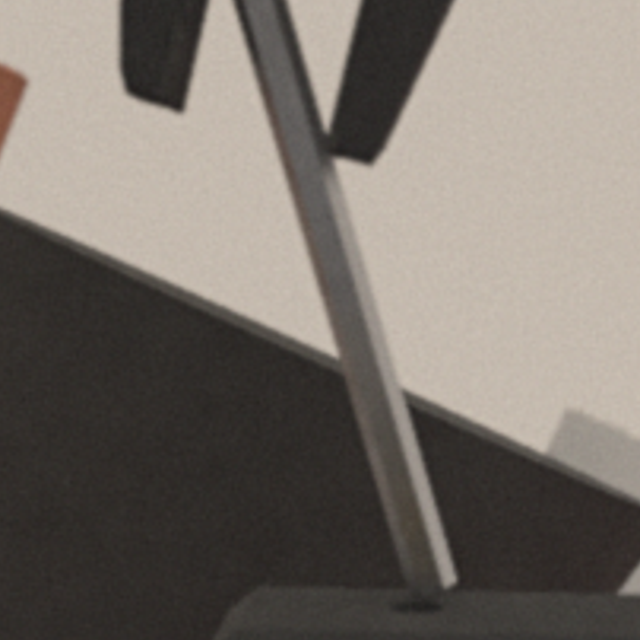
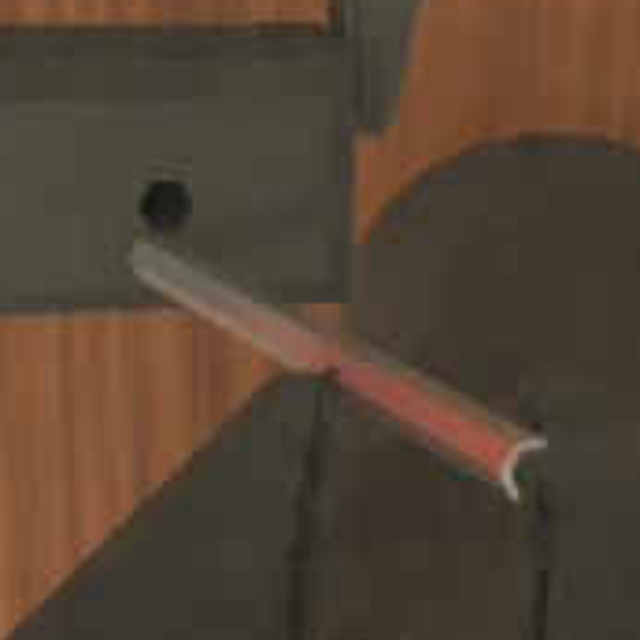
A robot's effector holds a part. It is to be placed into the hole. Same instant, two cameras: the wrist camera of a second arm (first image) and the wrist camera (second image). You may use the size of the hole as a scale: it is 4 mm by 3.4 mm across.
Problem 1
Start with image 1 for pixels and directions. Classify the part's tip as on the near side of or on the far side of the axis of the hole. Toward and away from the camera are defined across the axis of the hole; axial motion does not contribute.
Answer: far side
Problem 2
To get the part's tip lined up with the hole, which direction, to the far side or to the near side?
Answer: near side
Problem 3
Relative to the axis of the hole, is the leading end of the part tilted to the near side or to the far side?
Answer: far side
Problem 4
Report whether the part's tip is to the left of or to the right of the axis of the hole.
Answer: right
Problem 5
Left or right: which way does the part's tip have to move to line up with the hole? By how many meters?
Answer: 0.0012 m left
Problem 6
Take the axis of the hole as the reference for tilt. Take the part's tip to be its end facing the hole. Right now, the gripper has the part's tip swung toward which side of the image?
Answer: Right
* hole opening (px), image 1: (415, 607)
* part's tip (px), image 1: (434, 589)
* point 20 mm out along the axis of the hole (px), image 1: (420, 301)
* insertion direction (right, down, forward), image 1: [-0.02, 0.97, 0.26]
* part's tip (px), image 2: (150, 256)
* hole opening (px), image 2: (166, 205)
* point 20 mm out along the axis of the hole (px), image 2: (205, 292)
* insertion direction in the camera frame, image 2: [-0.23, -0.31, 0.92]
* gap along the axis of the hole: 0.0005 m
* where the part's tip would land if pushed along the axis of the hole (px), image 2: (149, 254)
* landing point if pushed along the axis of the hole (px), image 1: (433, 597)
